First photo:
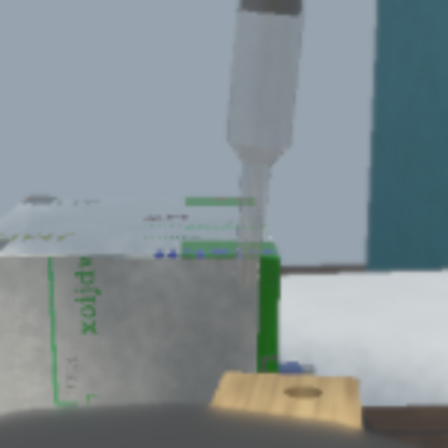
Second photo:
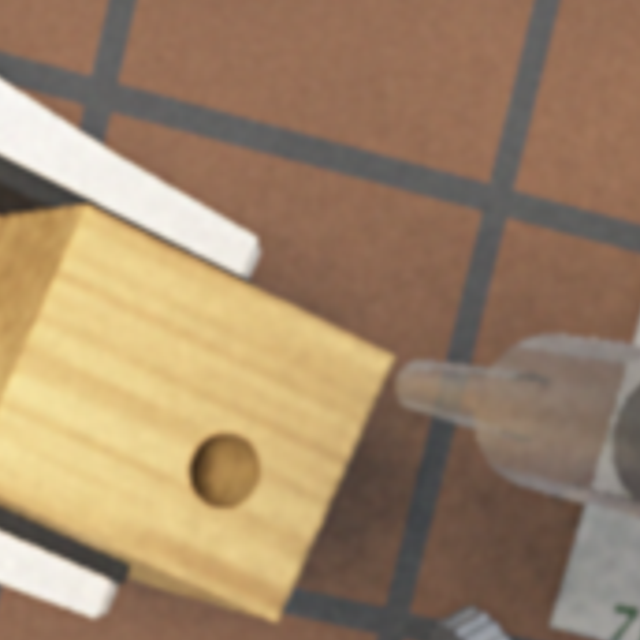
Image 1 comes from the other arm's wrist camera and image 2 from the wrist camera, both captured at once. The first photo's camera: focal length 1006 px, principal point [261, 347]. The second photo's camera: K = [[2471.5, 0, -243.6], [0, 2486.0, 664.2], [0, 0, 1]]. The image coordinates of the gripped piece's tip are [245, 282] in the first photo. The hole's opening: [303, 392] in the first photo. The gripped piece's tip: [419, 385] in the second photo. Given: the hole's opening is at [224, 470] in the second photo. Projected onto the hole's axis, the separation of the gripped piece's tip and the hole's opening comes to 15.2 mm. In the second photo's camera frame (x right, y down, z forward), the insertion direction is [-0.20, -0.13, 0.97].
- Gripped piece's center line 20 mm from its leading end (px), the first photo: [258, 144]
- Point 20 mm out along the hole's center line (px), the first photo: [306, 257]
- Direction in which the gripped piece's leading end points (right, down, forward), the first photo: [-0.09, 0.93, 0.34]
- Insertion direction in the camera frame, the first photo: [-0.01, 0.96, 0.28]
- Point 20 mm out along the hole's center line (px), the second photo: [342, 488]
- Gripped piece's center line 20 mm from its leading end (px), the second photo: [544, 411]
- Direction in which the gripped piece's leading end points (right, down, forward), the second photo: [-0.11, -0.19, 0.98]
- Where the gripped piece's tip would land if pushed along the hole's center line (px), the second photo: [323, 380]
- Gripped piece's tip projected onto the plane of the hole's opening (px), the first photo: [244, 380]

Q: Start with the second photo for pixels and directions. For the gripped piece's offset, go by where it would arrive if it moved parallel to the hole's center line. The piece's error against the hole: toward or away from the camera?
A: Away

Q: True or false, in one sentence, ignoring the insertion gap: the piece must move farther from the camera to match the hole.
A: False, it must not move farther from the camera.

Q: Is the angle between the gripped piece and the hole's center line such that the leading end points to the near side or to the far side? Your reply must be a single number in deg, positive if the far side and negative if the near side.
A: 5

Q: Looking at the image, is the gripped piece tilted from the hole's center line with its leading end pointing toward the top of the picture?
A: Yes

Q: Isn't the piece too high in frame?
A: Yes

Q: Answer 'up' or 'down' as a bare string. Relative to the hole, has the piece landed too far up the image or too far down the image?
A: up
